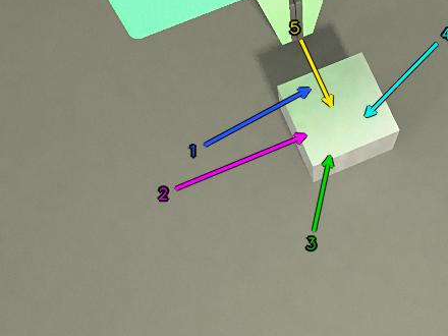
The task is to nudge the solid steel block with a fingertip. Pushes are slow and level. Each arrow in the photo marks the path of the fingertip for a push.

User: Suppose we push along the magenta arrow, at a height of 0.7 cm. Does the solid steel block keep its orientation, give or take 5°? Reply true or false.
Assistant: true
